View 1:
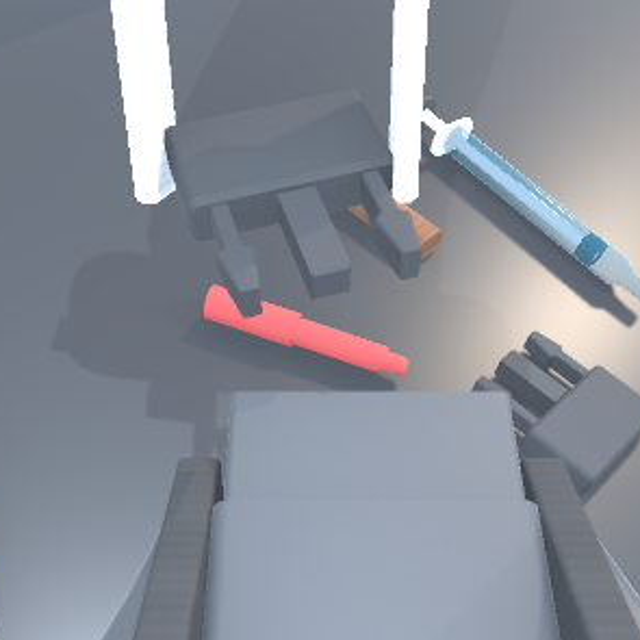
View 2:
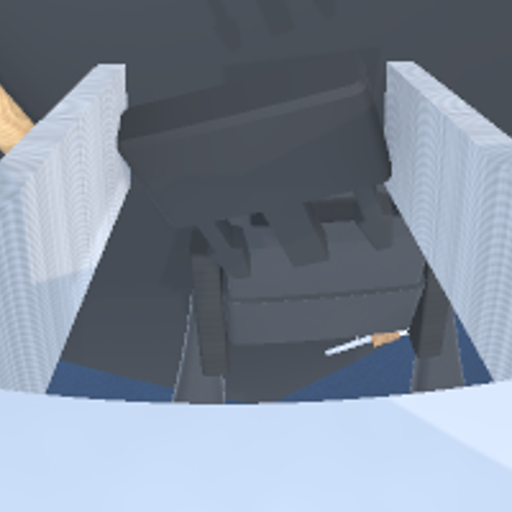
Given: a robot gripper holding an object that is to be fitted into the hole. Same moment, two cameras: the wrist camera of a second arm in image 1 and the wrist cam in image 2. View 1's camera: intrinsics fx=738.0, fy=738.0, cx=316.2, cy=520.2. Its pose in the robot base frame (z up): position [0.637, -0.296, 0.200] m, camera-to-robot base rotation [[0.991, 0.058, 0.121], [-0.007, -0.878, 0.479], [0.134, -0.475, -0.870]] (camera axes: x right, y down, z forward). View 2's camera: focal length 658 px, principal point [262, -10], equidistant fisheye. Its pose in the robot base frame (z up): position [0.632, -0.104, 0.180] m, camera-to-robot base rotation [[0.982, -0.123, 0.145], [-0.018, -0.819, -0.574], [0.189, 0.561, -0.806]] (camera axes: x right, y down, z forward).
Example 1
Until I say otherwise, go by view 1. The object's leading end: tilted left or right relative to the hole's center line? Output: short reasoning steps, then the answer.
Leading end at [331, 284]
30 mm back along its center line: [280, 167]
If it were straight, that would be at [330, 163]
The difference has a component of 49.9 px left
At about 5.66 px/mm, that's 49.9 / 5.66 = 8.8 mm
Its back end leans asin(8.8 / 30) = 17° that way, so its leading end points right
So: Right

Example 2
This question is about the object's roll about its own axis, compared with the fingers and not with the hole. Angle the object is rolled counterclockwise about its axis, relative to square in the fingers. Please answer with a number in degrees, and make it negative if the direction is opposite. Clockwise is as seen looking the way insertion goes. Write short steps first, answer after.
Across its leading end, its midline runs from [240, 306] to [420, 262]
Square in the fingers, that would run from [240, 306] to [420, 262]
So it's rolled about 0°
So: 0

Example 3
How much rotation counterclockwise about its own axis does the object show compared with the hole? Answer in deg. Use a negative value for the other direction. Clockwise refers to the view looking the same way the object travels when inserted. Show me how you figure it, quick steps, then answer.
Across its leading end, its midline runs from [240, 306] to [420, 262]
Matched to the hole, that would run from [240, 304] to [420, 264]
So it's rolled about 1° clockwise
So: -1

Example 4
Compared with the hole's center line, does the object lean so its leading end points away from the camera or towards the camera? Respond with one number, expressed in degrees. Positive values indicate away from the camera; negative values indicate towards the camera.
1

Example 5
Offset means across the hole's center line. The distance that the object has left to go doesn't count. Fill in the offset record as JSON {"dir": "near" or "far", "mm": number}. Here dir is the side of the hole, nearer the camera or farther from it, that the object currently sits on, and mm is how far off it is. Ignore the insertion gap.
{"dir": "near", "mm": 19.5}

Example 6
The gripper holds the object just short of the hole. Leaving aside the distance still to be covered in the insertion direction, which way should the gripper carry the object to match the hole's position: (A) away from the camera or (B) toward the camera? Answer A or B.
A
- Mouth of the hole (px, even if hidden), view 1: [366, 425]
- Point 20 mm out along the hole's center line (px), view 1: [363, 337]
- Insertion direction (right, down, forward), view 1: [0.00, 0.87, -0.49]
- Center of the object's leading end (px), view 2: [311, 252]
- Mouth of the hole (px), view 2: [327, 210]
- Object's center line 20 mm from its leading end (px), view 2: [279, 190]
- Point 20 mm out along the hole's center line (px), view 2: [333, 148]
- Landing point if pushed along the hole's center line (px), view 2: [308, 287]
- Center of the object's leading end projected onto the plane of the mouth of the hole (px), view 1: [332, 346]

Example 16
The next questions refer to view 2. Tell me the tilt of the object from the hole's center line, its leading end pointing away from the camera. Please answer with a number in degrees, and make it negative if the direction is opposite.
4

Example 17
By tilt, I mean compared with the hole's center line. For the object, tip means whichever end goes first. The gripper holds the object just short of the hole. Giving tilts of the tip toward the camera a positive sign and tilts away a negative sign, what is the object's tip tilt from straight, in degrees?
-4°
